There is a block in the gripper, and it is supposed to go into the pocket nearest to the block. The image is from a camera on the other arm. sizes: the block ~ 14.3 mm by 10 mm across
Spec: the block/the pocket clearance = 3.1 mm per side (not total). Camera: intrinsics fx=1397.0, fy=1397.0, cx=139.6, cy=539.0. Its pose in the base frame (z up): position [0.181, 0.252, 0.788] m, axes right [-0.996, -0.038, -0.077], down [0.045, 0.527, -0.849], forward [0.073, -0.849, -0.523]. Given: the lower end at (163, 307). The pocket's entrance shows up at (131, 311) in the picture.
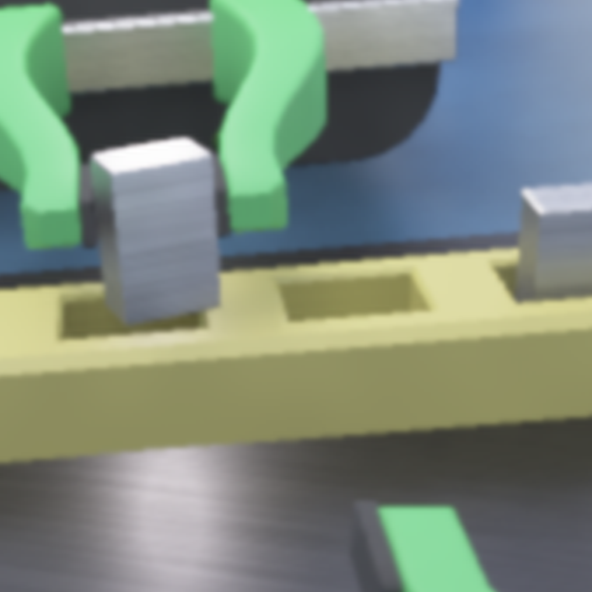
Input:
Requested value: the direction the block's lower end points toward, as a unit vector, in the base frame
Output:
[-0.01, 0.04, -1.00]
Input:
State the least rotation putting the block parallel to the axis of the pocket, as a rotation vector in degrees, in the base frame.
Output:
[-3, -1, 0]
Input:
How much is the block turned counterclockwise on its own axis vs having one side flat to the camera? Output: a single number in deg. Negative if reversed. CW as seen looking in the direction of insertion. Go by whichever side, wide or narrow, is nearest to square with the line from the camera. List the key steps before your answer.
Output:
Across its lower end, its midline runs from (115, 316) to (209, 298)
Square to the camera, that would run from (113, 311) to (212, 302)
So it's rolled about 17° counterclockwise
Final answer: 17
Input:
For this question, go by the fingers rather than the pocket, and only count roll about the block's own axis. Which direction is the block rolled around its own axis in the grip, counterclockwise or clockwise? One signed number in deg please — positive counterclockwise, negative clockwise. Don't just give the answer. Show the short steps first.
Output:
Across its lower end, its midline runs from (115, 316) to (209, 298)
Square in the fingers, that would run from (113, 311) to (212, 302)
So it's rolled about 17° counterclockwise
Final answer: 17
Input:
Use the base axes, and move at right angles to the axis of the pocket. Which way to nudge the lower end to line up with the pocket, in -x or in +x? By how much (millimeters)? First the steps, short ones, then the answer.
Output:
Move right ≈ -4.7 mm, along [-1.00, -0.06, 0.00]
Move away from the camera ≈ 4.3 mm, along [0.06, -1.00, 0.00]
x: -4.7 × -1.0 + 4.3 × 0.06 = 5.0 mm
Final answer: 5.0 mm +x
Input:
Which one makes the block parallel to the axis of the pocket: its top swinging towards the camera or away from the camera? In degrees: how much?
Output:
3° towards
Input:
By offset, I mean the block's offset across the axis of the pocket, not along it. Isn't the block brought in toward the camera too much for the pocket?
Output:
Yes
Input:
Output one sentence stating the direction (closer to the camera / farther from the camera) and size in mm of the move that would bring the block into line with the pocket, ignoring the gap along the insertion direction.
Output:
Move it 4.3 mm farther from the camera.
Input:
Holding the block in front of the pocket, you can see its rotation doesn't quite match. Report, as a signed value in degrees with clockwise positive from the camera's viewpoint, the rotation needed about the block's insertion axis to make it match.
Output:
+17 degrees
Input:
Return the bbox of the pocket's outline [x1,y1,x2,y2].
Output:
[60, 285, 203, 338]
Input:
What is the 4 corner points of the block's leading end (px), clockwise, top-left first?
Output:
(105, 306), (197, 288), (221, 308), (126, 327)
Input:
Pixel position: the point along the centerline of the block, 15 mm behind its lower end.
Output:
(154, 204)
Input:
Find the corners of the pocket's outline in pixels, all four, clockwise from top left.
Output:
(63, 296), (197, 285), (203, 327), (60, 338)
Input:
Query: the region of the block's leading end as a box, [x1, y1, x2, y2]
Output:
[105, 288, 221, 327]
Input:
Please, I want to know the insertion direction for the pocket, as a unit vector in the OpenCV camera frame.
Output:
[0.08, 0.85, 0.52]
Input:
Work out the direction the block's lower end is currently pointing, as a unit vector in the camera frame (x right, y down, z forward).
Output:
[0.09, 0.87, 0.48]
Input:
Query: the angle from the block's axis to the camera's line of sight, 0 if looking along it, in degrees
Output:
70
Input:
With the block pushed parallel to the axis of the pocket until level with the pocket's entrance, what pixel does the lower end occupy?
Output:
(164, 320)
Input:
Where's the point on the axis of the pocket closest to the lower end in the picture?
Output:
(130, 298)
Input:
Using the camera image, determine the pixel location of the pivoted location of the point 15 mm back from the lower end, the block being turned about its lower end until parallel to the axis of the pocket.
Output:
(155, 206)
